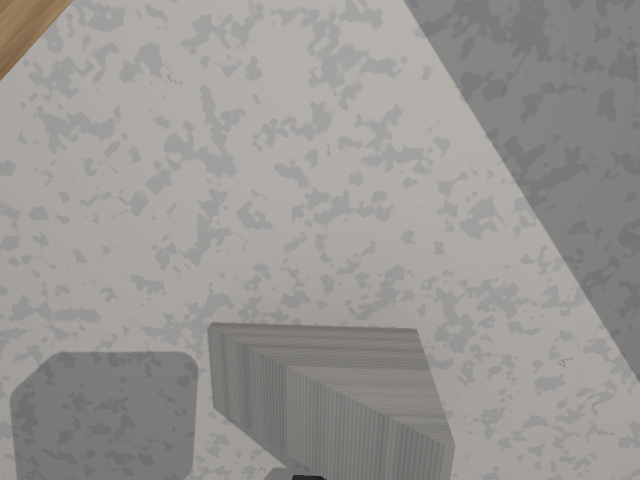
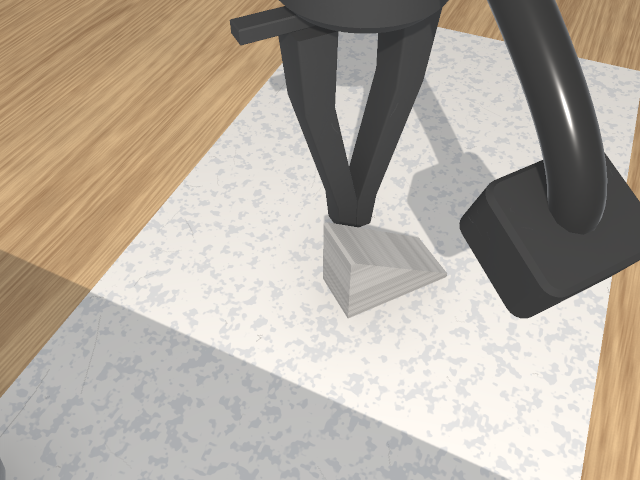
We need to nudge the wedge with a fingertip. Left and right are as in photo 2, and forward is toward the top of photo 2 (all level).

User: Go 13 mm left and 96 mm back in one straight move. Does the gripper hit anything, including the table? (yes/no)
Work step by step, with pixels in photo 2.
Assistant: Path of the gripper's tip: (349, 218) to (326, 390)
Height above the table: 15 mm to 15 mm
After 13 mm, a finger hits the wedge at (332, 223).
Answer: yes
